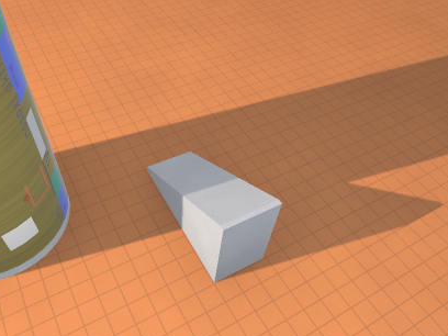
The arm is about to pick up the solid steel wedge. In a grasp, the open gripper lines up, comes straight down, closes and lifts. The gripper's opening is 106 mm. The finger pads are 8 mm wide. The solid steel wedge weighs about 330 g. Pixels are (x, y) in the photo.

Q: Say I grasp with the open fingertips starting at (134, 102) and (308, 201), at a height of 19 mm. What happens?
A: The fingers miss it, and close on air.
